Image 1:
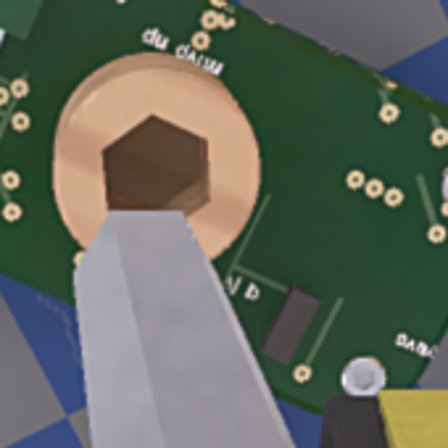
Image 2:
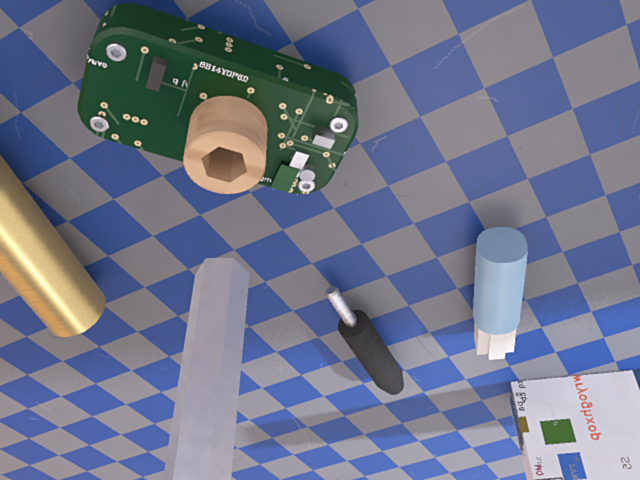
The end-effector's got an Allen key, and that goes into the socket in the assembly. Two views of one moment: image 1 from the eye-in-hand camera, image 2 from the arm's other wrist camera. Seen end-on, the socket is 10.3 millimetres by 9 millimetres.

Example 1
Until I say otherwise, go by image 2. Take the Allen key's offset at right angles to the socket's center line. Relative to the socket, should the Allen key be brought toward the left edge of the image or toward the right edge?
It should be brought toward the left edge.
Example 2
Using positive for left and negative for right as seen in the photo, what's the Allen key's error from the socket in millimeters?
-1.9 mm
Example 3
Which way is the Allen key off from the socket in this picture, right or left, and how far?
Right, 1.9 mm
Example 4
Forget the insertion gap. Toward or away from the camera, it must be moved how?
Away from the camera
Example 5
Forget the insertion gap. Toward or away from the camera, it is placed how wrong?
Too much toward the camera
